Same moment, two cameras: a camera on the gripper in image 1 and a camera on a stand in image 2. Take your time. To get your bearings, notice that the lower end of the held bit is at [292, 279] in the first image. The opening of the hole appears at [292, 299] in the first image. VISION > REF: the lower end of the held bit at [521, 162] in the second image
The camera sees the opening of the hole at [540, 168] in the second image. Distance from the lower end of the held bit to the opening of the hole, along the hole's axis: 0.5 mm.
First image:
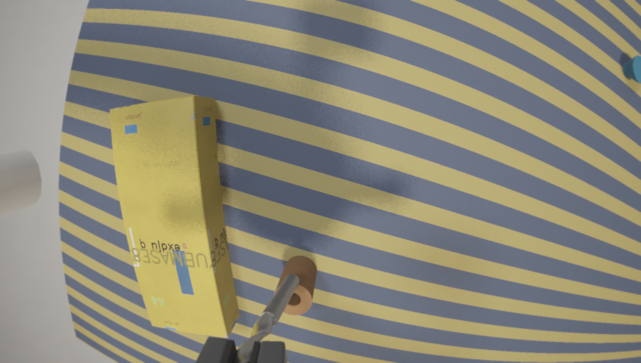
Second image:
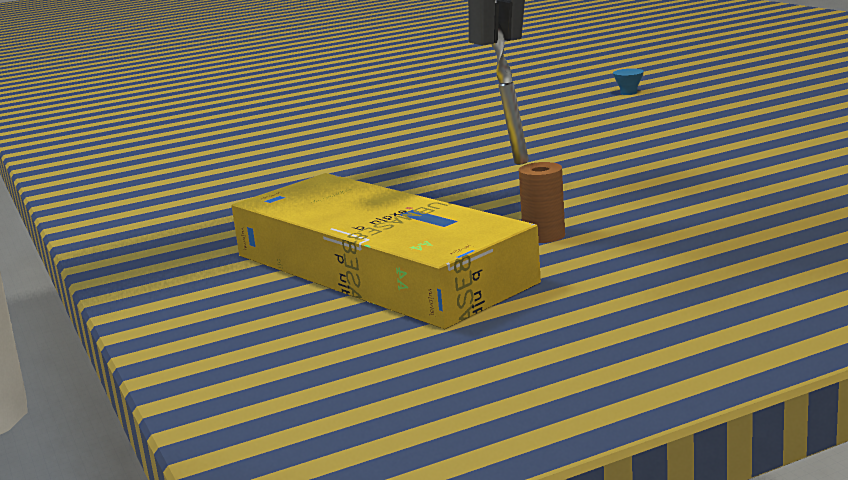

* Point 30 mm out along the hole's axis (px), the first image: [283, 334]
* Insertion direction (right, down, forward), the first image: [0.06, -0.21, 0.98]
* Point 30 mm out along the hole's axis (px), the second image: [537, 108]
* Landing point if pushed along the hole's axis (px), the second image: [521, 163]
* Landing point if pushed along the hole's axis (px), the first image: [292, 279]
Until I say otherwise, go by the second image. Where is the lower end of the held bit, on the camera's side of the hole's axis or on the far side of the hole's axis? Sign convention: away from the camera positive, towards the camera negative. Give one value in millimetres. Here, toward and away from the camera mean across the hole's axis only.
9.6
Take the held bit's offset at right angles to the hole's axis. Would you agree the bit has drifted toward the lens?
No
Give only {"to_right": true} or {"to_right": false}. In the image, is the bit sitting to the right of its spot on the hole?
{"to_right": false}
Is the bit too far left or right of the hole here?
left
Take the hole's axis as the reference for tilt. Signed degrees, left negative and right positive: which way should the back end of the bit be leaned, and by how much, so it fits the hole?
+8°
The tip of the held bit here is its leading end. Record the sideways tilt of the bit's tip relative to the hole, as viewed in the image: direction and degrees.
Right, 8°
